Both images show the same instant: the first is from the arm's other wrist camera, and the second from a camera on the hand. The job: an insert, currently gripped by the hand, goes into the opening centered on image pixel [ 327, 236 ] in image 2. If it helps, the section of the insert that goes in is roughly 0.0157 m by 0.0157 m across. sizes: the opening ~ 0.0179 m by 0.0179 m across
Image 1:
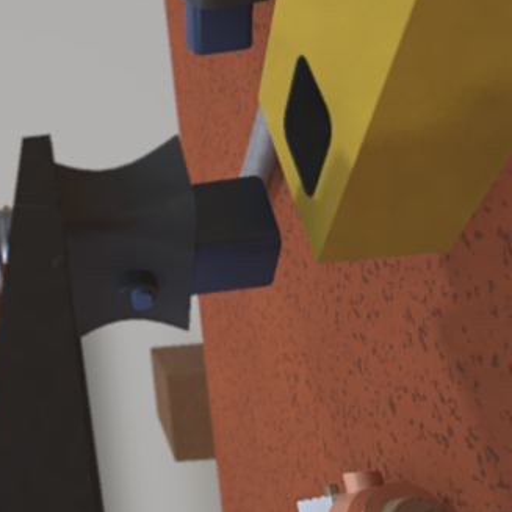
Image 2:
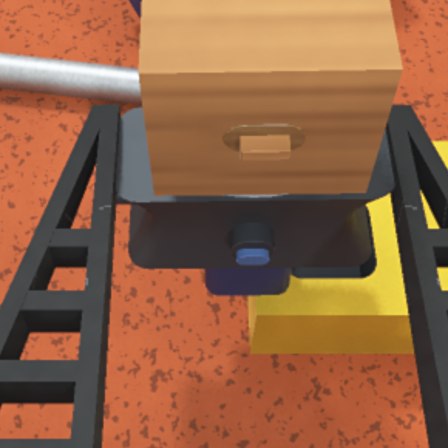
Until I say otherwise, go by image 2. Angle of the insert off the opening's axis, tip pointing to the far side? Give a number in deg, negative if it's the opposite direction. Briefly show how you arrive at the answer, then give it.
Tip at (246, 258)
50 mm back along its center line: (255, 102)
If it were straight, that would be at (264, 98)
The difference has a component of 5.8 px to the near side
At about 5.69 px/mm, that's 5.8 / 5.69 = 1.0 mm
Its rear end leans asin(1.0 / 50) = 1° that way, so its tip points to the far side
=> 1
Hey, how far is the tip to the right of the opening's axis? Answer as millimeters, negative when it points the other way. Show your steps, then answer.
Tip at (246, 258), opening at (327, 236)
Gap along the axis ≈ 5.6 mm
Pushed straight in, it lands at (244, 271)
Its miss has a component of 73.9 px left
Scale that way ≈ 5.08 px/mm
Offset = 73.9 / 5.08 = 14.5 mm
=> -14.5
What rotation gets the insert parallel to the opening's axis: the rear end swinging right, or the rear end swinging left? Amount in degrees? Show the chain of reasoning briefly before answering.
Tip at (246, 258)
50 mm back along its center line: (255, 102)
If it were straight, that would be at (264, 98)
The difference has a component of 7.7 px left
At about 7.15 px/mm, that's 7.7 / 7.15 = 1.1 mm
Its rear end leans asin(1.1 / 50) = 1° that way, so its tip points right
=> right, 1°
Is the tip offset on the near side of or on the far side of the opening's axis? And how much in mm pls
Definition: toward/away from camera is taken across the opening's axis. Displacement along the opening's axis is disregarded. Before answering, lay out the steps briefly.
Image 2: tip at (246, 258), opening at (327, 236)
Image 1: tip at (265, 230), opening at (305, 127)
Let g be the gap along the axis, d the offset away from image 2's camera, and s the offset to the right in image 2
s ≈ -14.5 mm
In image 2 it looks -8.5 mm out along the axis: 0.49 g + 0.87 d + 0.08 s = -8.5
In image 1 it looks 7.5 mm out along the axis: 0.95 g + 0.15 d - 0.27 s = 7.5
Solving: g = 5.6 mm, d = -11.6 mm
=> near side, 11.6 mm
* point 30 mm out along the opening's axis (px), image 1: (118, 150)
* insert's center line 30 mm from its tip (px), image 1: (95, 252)
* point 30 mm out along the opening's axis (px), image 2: (350, 154)
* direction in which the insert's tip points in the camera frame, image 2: [0.03, 0.57, 0.82]
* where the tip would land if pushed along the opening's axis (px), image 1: (298, 227)
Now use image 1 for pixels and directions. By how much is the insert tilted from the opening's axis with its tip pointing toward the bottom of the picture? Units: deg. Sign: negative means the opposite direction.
-2
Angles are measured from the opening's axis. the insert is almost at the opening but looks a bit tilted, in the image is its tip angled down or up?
its tip is angled up.
